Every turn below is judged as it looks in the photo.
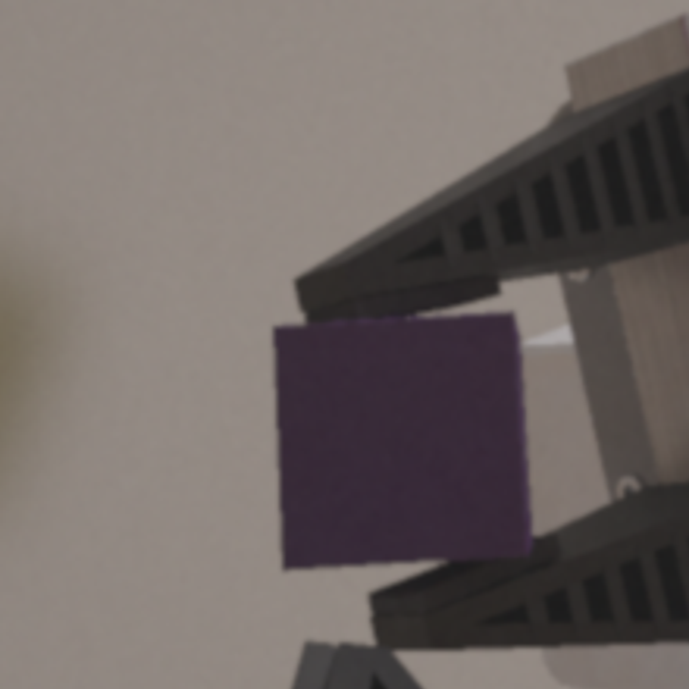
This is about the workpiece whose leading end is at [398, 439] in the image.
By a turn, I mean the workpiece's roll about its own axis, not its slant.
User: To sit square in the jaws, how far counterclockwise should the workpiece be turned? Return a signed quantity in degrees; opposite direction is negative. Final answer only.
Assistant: +9
